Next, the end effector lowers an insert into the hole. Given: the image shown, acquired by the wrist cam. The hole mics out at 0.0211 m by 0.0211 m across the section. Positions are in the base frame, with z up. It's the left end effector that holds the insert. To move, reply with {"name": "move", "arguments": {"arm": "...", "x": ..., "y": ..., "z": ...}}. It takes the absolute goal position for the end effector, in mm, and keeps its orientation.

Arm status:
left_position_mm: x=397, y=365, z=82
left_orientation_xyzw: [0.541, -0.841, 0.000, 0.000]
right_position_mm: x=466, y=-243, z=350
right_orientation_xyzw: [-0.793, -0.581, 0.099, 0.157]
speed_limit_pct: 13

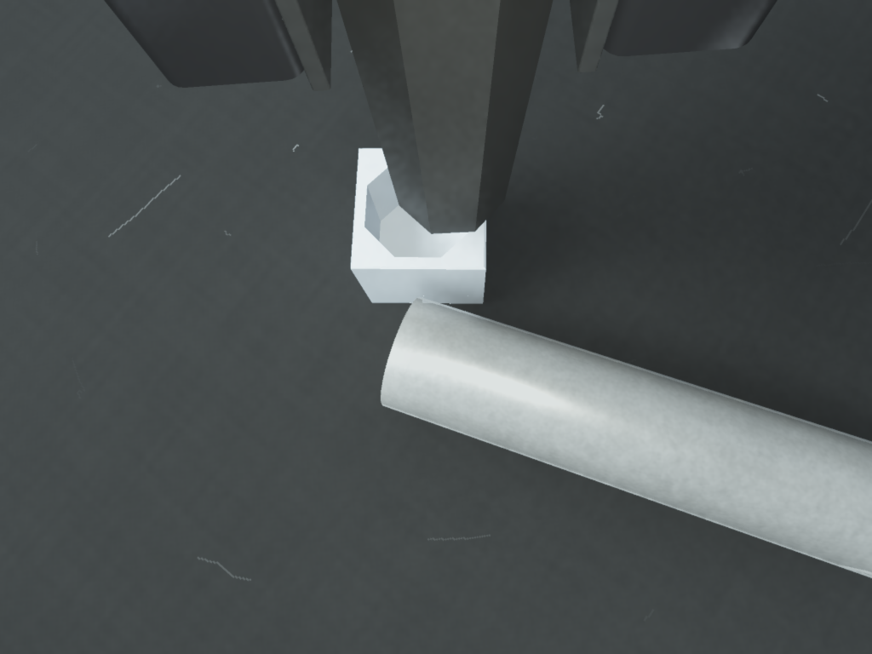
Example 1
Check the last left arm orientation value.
[0.541, -0.841, 0.000, 0.000]
